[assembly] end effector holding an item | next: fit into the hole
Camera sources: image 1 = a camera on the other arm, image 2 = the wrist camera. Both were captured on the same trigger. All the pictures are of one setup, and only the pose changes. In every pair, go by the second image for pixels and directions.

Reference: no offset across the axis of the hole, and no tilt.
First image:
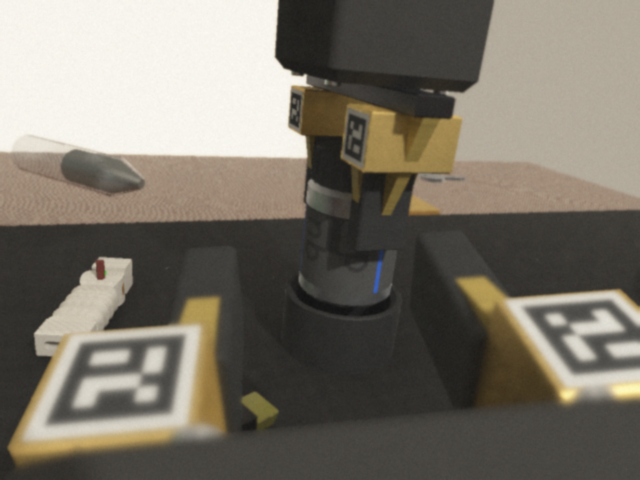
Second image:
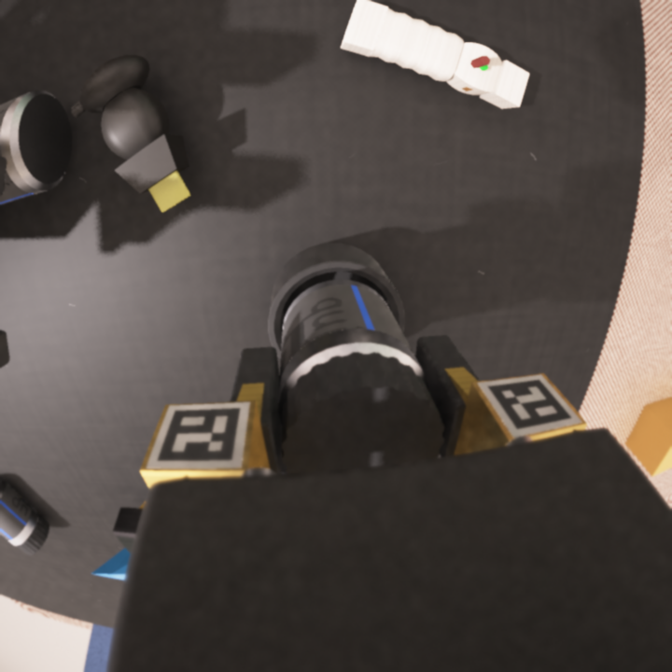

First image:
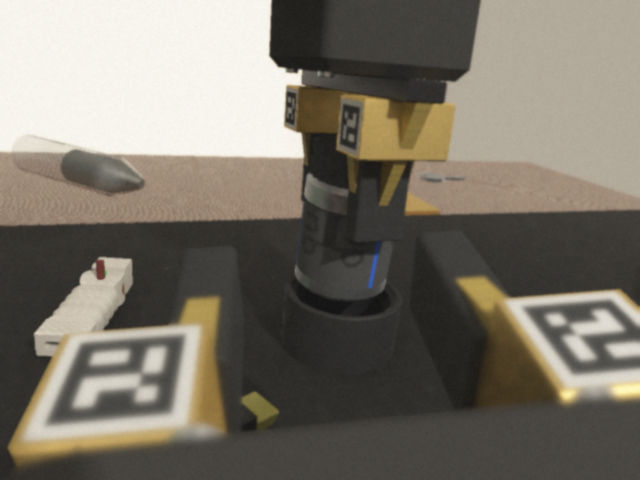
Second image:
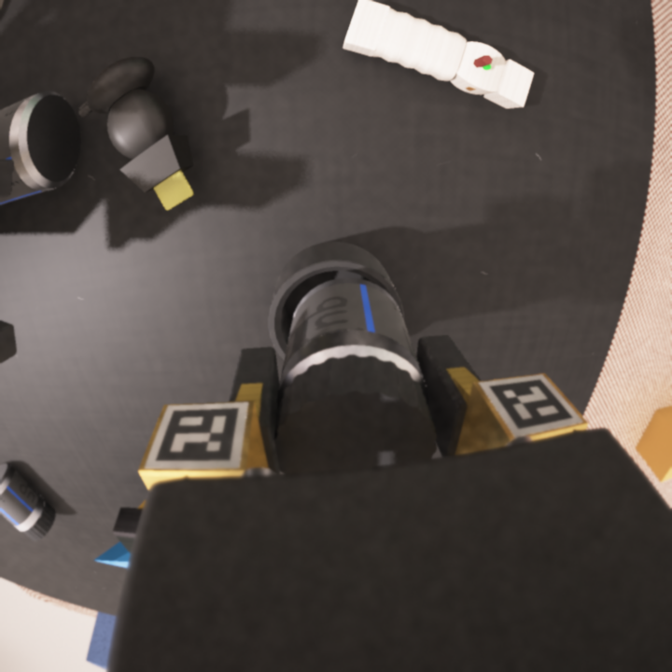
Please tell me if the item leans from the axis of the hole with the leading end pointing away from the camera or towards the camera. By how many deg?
0°
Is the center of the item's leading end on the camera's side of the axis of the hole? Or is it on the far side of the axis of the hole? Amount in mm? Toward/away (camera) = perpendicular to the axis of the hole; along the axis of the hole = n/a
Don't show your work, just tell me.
0 mm
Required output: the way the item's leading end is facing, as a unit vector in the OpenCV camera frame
[-0.02, -0.51, 0.86]

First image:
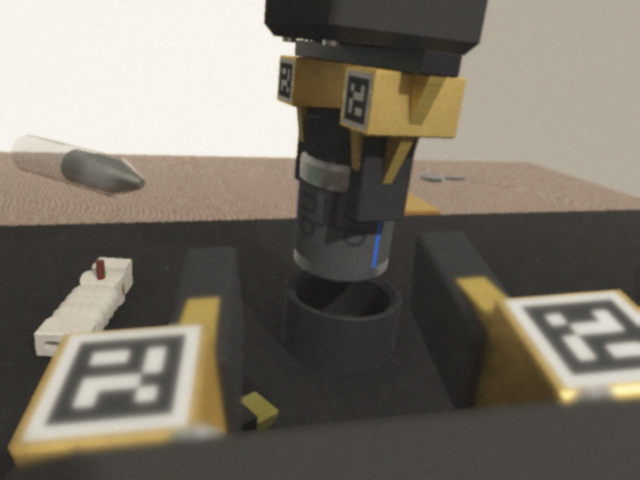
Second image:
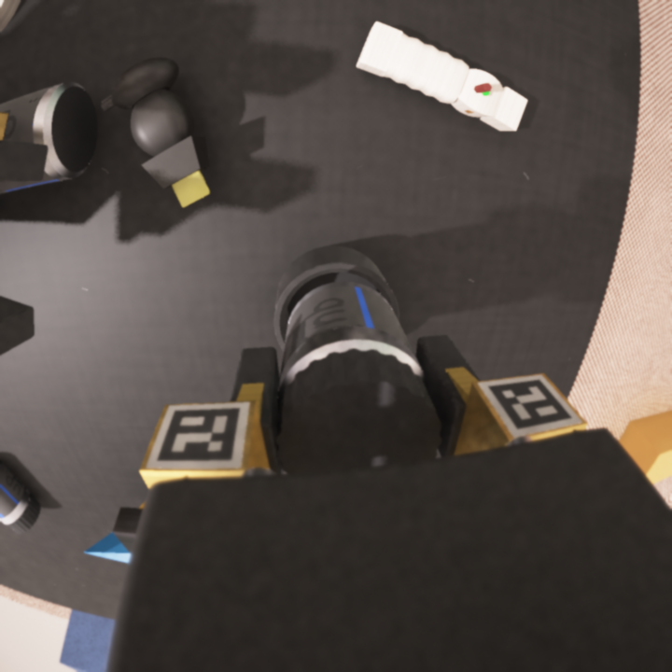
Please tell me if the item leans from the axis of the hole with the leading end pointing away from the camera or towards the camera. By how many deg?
2° away
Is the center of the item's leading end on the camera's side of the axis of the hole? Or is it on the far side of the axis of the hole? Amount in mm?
3 mm to the camera's side
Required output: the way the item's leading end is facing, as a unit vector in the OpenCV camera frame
[-0.07, -0.46, 0.88]
